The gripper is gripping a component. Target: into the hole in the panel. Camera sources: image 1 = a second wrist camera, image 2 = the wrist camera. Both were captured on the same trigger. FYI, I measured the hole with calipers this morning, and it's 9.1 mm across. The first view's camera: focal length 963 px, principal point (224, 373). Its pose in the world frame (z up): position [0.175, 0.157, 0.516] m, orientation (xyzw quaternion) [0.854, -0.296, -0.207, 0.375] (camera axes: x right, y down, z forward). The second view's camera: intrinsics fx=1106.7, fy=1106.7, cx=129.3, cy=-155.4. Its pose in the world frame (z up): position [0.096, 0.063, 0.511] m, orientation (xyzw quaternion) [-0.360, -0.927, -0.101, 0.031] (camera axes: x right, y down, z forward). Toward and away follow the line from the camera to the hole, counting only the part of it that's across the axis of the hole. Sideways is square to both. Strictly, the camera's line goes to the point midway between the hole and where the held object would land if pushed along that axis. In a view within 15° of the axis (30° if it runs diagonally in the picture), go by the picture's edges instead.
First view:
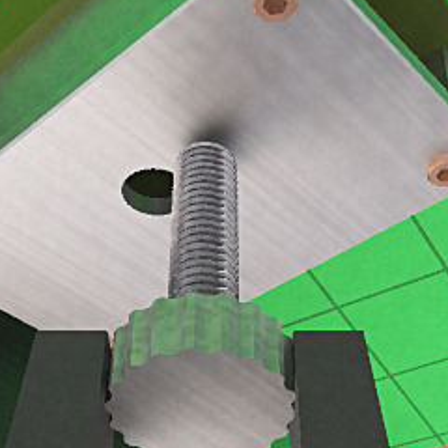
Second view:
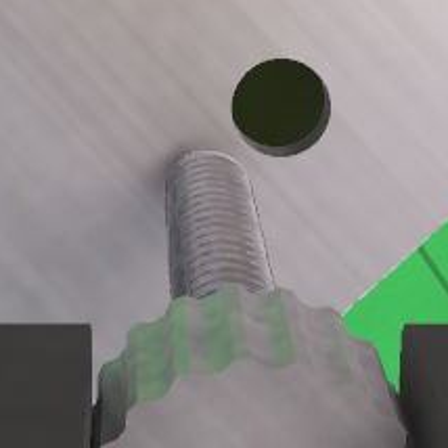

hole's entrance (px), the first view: (155, 192)
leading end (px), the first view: (205, 165)
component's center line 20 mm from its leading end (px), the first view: (203, 279)
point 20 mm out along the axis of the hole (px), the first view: (147, 316)
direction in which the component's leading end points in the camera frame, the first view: [0.00, -0.77, 0.64]
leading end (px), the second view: (207, 189)
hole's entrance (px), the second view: (281, 107)
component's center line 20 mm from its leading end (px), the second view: (227, 320)
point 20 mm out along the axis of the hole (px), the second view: (321, 182)
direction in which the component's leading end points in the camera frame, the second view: [0.00, -0.16, 0.99]
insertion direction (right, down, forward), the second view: [-0.01, -0.03, 1.00]
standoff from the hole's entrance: 1.7 mm
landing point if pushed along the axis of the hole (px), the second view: (206, 182)
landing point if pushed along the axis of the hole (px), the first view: (206, 155)

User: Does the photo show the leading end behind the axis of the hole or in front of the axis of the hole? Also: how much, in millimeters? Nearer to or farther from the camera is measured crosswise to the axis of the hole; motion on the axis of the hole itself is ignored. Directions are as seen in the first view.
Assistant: 7.3 mm in front

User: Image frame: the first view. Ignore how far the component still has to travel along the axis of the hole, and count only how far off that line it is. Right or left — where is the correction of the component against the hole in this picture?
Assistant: Left

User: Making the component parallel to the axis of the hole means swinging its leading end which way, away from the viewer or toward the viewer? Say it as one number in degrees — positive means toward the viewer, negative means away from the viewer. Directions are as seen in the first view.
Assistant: 8

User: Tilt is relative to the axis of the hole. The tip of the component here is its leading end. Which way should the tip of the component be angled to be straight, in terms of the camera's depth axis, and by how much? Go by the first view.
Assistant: Toward the camera, 8°
